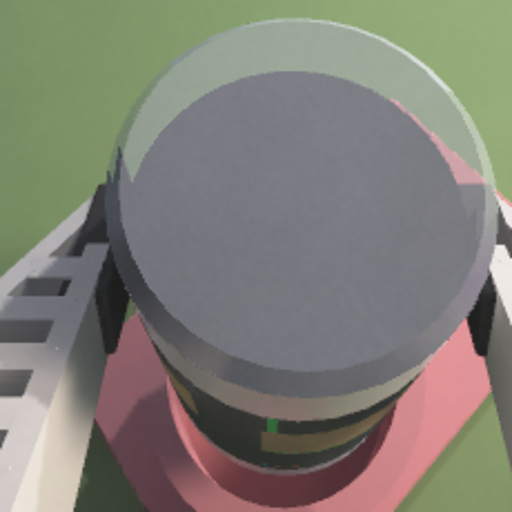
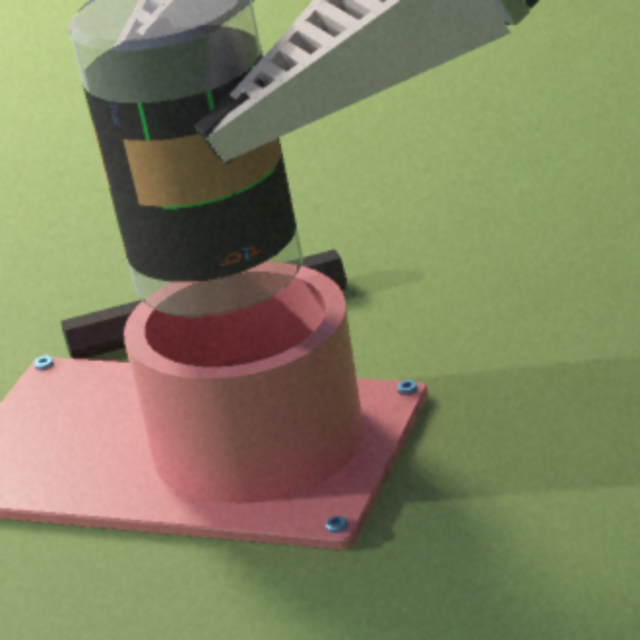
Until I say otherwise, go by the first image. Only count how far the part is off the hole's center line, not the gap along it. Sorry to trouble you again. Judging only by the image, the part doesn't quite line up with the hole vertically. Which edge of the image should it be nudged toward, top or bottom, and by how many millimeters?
Bottom, 2.0 mm
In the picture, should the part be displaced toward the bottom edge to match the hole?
Yes
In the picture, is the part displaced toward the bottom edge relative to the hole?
No
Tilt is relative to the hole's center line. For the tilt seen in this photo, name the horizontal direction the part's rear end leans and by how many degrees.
Right, 2°
